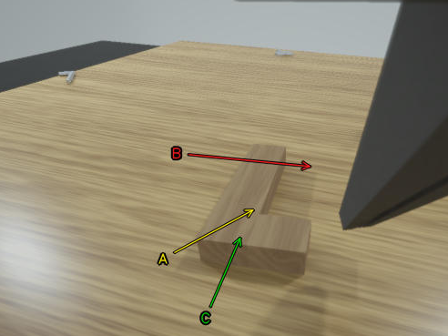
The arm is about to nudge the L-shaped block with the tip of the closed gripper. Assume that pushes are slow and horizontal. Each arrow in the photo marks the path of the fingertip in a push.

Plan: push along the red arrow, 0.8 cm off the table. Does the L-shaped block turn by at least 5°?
Yes.
